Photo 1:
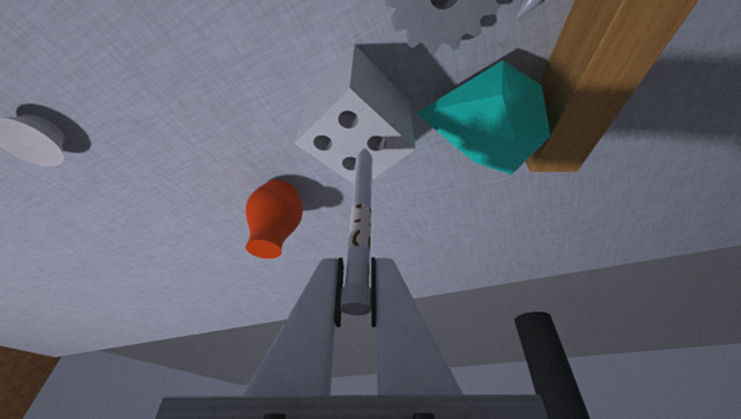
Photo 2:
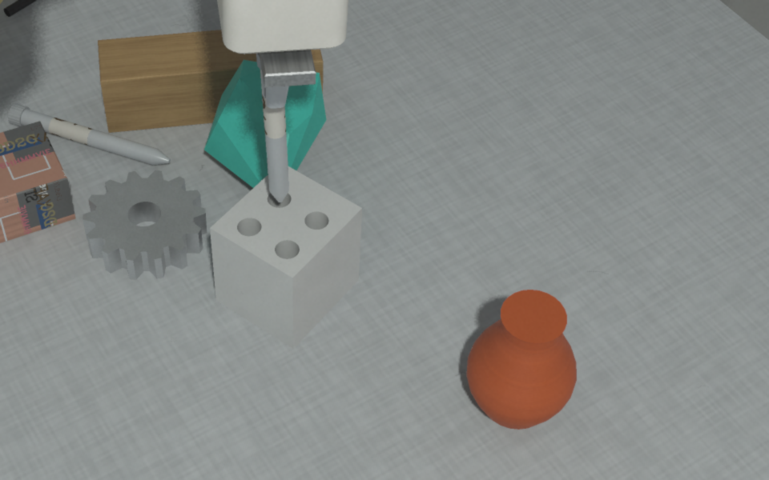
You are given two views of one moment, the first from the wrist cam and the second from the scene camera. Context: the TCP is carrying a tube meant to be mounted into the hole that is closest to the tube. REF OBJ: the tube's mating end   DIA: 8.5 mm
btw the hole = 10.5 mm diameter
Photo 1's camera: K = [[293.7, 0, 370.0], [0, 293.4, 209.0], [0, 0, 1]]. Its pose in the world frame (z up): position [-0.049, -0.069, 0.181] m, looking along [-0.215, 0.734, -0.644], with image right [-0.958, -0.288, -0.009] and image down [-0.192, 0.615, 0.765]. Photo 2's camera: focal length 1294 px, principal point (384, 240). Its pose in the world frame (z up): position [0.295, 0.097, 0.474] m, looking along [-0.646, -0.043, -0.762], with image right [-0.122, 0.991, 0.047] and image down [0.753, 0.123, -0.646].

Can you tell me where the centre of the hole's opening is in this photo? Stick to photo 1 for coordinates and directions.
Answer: (376, 143)
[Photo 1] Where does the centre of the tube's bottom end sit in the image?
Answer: (364, 149)
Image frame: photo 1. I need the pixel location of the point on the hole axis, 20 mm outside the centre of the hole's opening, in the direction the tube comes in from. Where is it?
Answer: (376, 168)
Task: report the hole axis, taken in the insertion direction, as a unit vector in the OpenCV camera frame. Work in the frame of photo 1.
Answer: [0.01, -0.76, 0.64]
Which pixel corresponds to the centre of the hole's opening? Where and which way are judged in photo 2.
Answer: (279, 198)
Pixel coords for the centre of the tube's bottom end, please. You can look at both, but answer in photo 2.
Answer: (280, 200)
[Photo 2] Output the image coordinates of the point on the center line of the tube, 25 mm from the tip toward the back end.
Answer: (277, 161)
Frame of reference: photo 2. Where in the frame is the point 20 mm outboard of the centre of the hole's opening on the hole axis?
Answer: (278, 167)
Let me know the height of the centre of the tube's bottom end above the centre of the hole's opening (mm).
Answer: 5.7
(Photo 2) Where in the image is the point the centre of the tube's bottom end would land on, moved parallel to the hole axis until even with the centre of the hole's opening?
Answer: (280, 209)
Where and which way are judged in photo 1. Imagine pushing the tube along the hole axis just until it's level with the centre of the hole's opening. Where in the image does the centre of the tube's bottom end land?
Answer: (365, 143)
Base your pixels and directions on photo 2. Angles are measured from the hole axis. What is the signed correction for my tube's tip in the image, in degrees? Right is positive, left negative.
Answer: -2°
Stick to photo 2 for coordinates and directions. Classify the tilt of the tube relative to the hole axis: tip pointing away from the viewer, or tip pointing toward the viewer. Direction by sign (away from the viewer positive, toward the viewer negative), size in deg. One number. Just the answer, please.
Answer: +1
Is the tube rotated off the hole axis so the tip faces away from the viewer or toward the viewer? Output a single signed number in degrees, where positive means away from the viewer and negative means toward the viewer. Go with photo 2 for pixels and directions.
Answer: +1
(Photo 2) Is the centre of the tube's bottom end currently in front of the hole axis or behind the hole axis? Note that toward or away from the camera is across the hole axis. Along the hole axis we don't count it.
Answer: in front
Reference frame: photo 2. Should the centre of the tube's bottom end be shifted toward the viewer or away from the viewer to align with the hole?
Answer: away
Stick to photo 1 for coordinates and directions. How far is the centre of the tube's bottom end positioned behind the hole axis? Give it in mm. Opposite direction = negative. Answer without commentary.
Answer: -0.2
